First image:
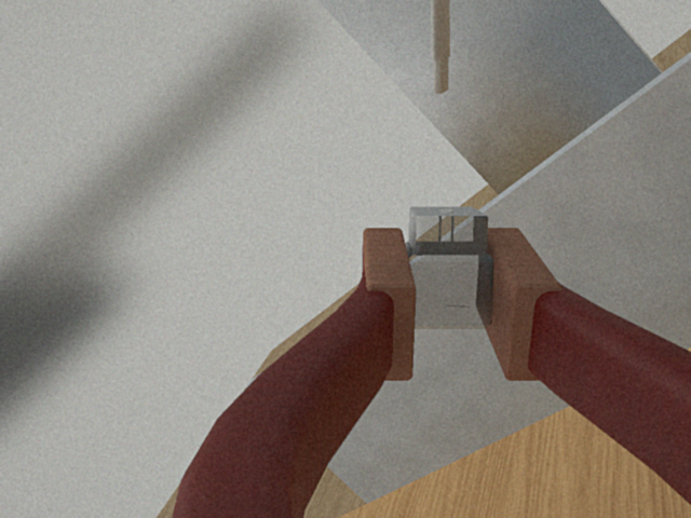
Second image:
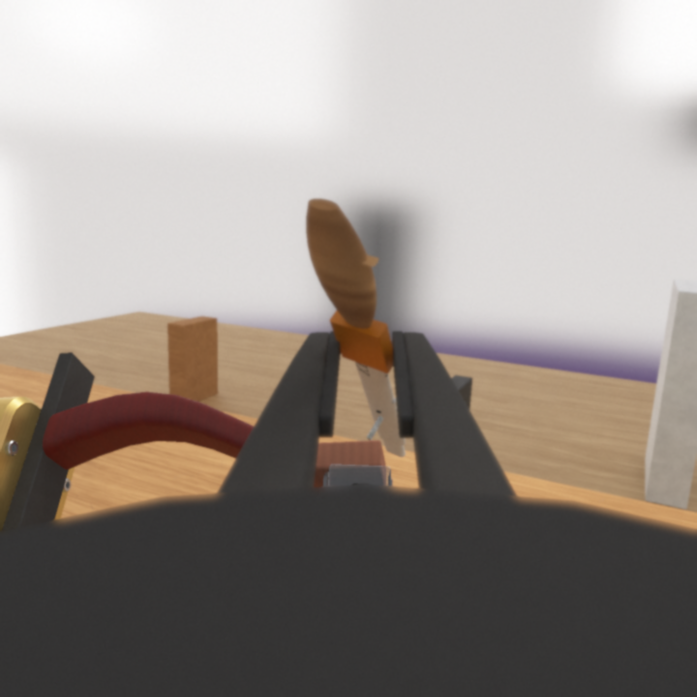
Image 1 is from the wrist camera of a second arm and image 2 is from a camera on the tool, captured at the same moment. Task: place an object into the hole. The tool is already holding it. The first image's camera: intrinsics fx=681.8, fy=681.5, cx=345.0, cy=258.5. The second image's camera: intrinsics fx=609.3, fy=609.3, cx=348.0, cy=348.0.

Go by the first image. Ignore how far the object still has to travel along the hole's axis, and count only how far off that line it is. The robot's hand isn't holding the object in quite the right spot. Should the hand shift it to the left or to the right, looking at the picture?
It should shift it to the right.
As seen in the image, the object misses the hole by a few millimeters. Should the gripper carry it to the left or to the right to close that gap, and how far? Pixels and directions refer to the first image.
To the right, 1.9 mm
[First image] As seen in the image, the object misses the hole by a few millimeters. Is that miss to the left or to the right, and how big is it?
To the left, 1.9 mm
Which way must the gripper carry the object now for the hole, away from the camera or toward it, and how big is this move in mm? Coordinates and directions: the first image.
Toward the camera, 7.2 mm.
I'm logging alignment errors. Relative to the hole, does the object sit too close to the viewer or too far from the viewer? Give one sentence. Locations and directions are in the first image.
It sits too far from the viewer.
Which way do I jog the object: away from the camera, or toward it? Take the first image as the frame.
toward
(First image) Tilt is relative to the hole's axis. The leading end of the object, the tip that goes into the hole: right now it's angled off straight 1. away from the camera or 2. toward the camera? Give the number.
1
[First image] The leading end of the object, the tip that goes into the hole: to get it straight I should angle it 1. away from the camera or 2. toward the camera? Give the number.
2
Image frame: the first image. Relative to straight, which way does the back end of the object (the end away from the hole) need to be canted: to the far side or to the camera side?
Far side
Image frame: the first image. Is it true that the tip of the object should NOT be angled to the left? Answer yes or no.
no
